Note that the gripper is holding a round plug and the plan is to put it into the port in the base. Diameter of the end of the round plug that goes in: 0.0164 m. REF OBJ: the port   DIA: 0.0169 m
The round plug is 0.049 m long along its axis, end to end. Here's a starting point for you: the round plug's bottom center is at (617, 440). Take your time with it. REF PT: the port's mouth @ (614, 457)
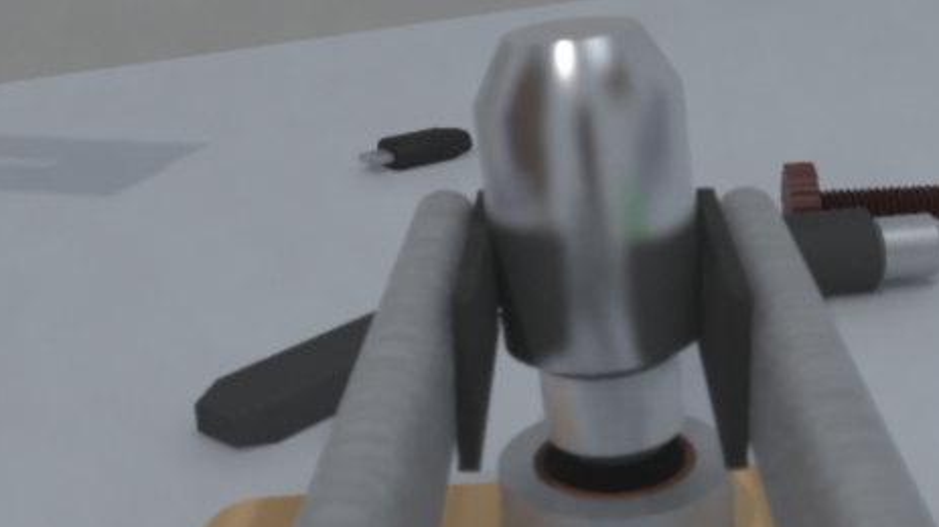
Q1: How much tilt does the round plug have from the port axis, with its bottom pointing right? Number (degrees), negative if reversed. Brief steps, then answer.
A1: Bottom at (617, 440)
30 mm back along its center line: (589, 196)
If it were straight, that would be at (605, 195)
The difference has a component of 15.8 px left
At about 8.96 px/mm, that's 15.8 / 8.96 = 1.8 mm
Its top leans asin(1.8 / 30) = 3° that way, so its bottom points right
=> 3
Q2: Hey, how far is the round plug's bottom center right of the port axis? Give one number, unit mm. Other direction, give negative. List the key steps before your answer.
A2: Bottom at (617, 440), port at (614, 457)
Gap along the axis ≈ 1.8 mm
Pushed straight in, it lands at (618, 454)
Its miss has a component of 4.1 px right
Scale that way ≈ 8.55 px/mm
Offset = 4.1 / 8.55 = 0.5 mm
=> 0.5
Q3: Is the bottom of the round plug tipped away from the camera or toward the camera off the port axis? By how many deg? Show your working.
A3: If it were straight, the round plug would be seen about 63° from end-on
It's seen about 63° from end-on
Its top leans 63 - 63 = 0°
=> 0 degrees
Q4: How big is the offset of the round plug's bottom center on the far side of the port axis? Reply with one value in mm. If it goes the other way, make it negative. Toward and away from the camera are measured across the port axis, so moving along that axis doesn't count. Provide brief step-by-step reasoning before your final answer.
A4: Bottom at (617, 440), port at (614, 457)
Gap along the axis ≈ 1.8 mm
Pushed straight in, it lands at (618, 454)
Its miss has a component of 3.1 px away from the camera
Scale that way ≈ 4.13 px/mm
Offset = 3.1 / 4.13 = 0.8 mm
=> 0.8
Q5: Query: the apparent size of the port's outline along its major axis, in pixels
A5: 144 px
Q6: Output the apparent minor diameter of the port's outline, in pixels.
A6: 70 px
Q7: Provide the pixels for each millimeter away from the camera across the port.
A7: 4.1
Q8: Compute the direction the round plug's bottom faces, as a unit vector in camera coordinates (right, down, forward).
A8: [0.11, 0.96, 0.24]
